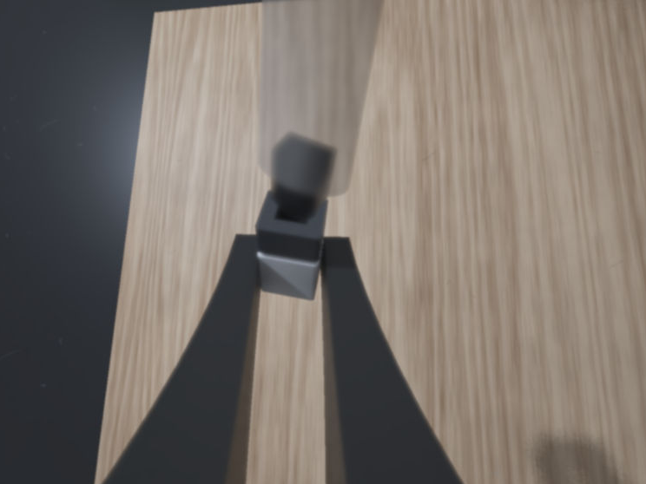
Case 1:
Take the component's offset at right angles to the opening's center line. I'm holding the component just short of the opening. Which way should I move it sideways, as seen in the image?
Left.
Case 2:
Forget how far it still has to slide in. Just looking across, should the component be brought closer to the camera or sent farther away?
farther away
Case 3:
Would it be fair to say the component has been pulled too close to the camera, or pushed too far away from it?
pulled
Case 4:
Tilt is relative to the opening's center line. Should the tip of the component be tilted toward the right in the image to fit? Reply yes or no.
yes
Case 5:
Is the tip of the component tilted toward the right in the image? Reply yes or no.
no
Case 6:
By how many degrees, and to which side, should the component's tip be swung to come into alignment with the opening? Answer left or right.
3 degrees, right
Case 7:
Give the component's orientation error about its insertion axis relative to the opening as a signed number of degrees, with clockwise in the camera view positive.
16°
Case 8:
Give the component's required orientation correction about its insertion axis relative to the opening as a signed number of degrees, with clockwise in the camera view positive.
-16°
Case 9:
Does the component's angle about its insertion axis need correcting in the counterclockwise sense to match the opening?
Yes.
